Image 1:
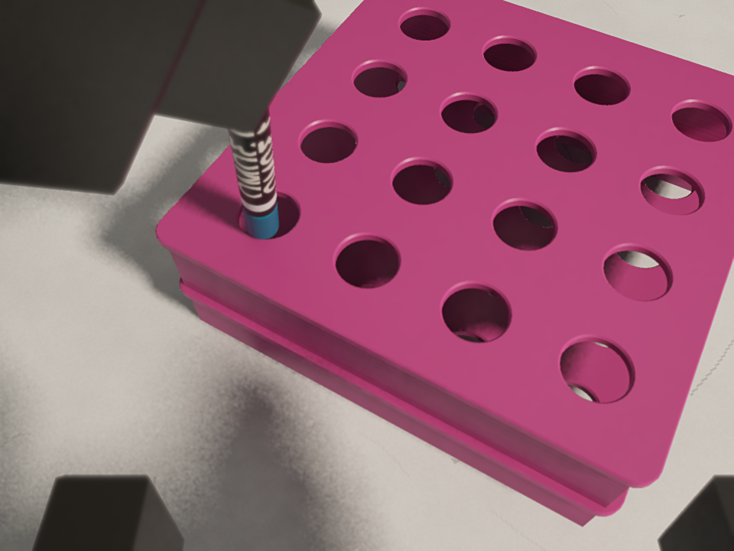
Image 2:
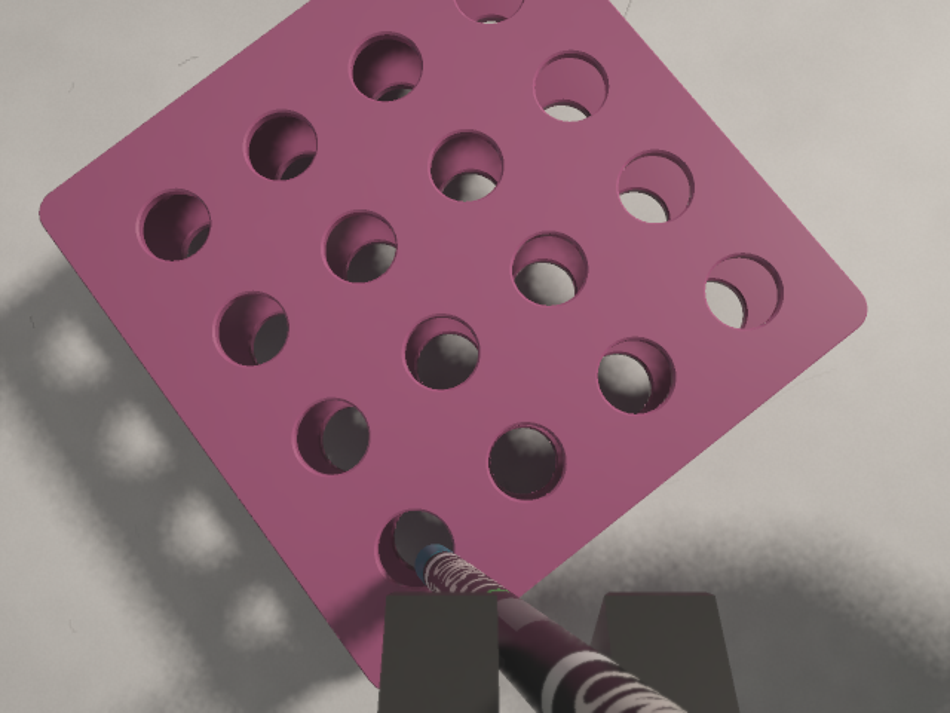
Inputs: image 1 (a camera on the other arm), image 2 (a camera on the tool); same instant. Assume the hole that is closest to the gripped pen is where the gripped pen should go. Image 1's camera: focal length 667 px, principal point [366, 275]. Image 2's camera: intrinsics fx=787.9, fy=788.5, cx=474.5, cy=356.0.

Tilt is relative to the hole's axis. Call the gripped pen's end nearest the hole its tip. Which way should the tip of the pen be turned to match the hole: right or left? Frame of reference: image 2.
Right
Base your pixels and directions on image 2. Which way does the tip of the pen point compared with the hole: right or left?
Left
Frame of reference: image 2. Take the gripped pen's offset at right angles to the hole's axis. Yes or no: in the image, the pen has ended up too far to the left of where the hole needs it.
No
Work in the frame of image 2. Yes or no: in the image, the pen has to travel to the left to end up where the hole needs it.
Yes
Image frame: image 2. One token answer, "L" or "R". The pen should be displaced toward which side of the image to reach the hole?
L
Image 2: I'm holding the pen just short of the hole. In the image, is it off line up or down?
down
